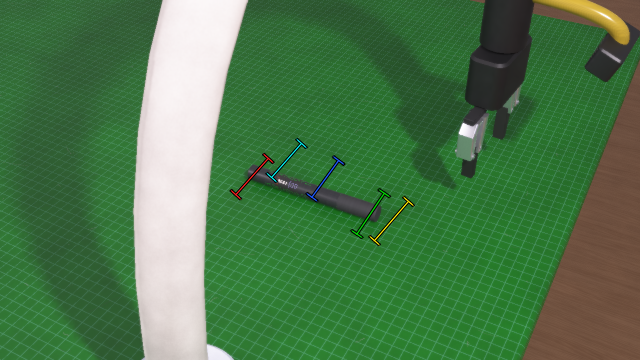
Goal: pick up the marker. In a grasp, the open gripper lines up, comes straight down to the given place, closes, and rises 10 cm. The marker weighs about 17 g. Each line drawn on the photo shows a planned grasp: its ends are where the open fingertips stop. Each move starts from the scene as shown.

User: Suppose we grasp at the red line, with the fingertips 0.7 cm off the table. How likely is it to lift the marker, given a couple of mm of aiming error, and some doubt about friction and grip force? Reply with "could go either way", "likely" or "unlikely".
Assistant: likely

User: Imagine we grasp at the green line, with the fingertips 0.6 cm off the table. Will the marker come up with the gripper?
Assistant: Yes
